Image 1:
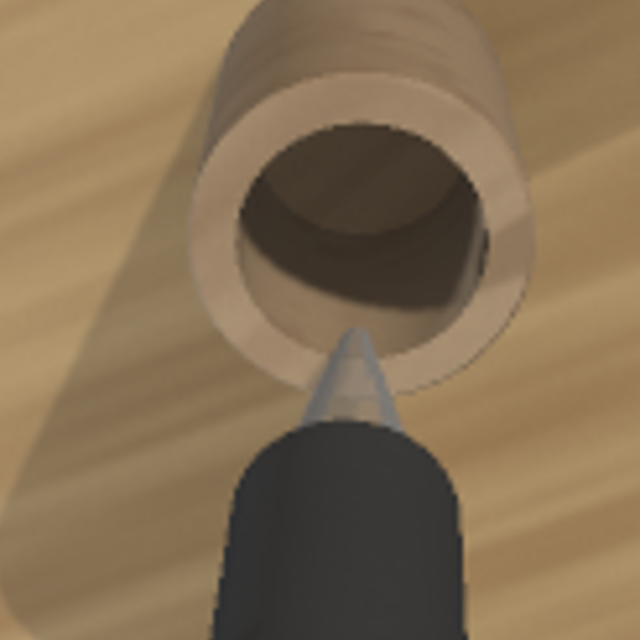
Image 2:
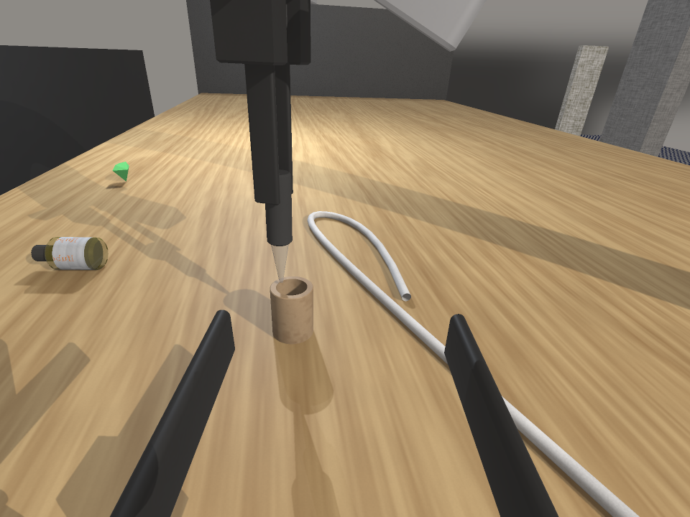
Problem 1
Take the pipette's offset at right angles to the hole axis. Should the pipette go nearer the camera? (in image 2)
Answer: Yes

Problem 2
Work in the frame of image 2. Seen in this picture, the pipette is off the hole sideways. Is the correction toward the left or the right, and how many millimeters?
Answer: Toward the right, 5.8 mm
